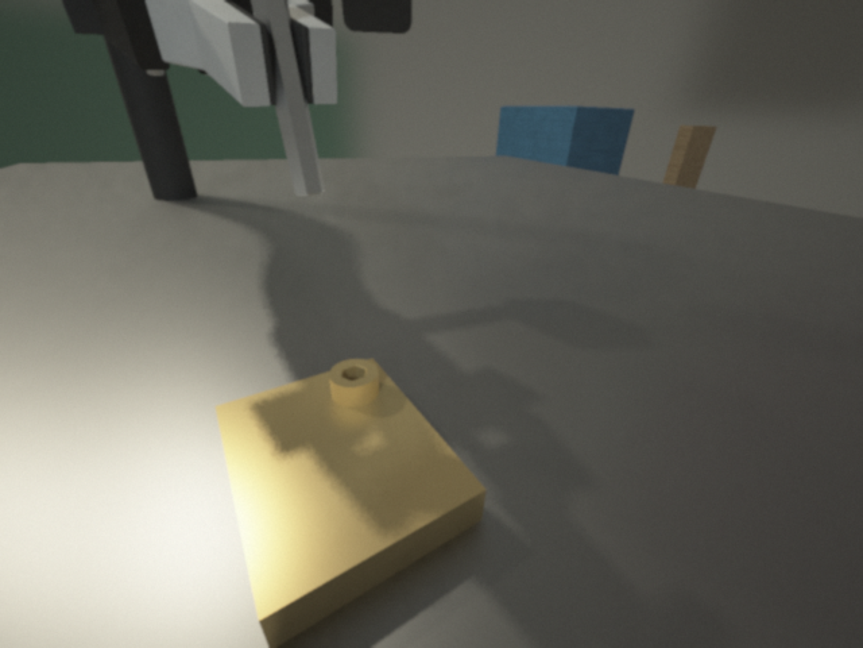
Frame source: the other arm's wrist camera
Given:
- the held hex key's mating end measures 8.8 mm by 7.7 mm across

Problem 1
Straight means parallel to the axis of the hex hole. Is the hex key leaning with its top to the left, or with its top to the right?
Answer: Top to the left

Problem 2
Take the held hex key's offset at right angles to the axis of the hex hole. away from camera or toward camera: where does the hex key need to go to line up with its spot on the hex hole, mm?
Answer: toward camera, 8 mm

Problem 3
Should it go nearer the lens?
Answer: Yes

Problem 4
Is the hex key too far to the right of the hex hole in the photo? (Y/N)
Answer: N

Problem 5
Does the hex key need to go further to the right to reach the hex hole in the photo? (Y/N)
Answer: Y

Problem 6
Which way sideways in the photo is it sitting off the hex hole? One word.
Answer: left

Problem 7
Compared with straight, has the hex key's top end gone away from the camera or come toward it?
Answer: Away

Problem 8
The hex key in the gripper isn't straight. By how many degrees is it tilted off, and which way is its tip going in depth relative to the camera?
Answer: 4°, tip toward the camera
